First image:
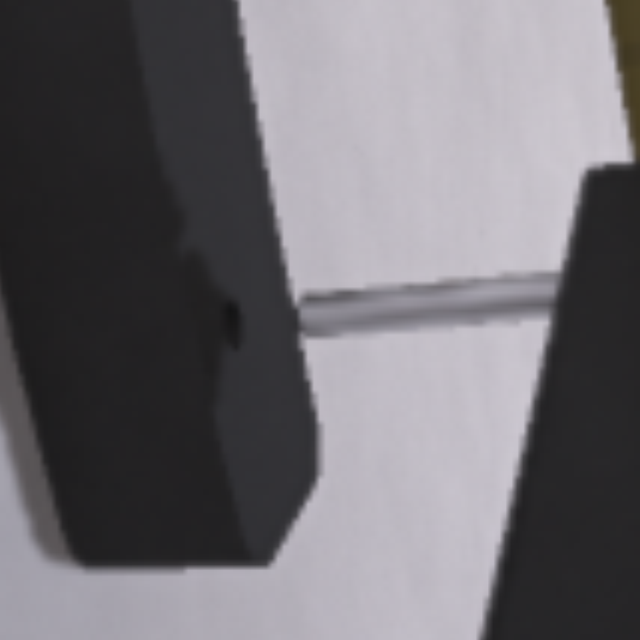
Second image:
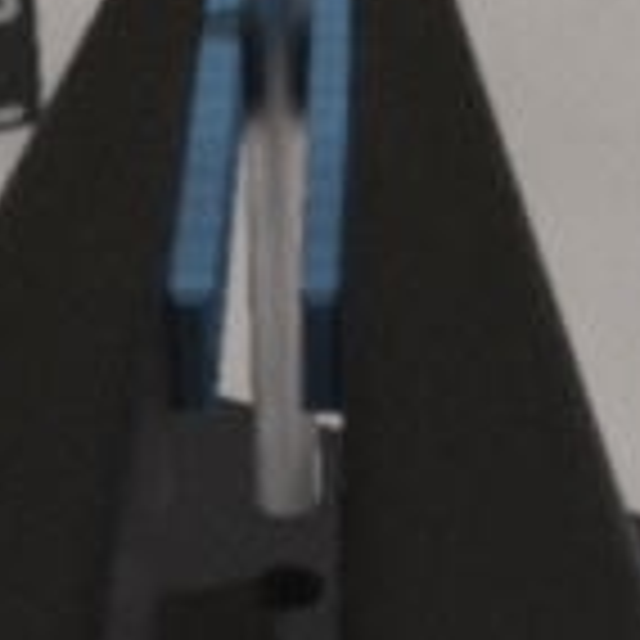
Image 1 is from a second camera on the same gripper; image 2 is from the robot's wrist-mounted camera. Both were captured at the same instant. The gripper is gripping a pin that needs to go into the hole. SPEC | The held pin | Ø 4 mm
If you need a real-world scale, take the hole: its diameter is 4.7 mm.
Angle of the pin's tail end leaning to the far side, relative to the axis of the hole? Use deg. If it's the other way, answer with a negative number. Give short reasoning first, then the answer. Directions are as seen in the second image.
Tip at [287, 504]
30 mm back along its center line: [278, 75]
If it were straight, that would be at [279, 74]
The difference has a component of 0.8 px to the near side
At about 8.01 px/mm, that's 0.8 / 8.01 = 0.1 mm
Its tail end leans asin(0.1 / 30) = 0° that way
=> 0
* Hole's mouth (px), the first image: [233, 323]
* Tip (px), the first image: [299, 317]
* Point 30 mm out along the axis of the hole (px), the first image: [562, 295]
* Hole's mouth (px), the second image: [288, 587]
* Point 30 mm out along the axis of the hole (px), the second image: [280, 173]
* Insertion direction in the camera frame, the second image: [0.00, 0.88, 0.47]
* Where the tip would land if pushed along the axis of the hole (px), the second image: [288, 585]
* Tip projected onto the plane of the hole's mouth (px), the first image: [234, 321]
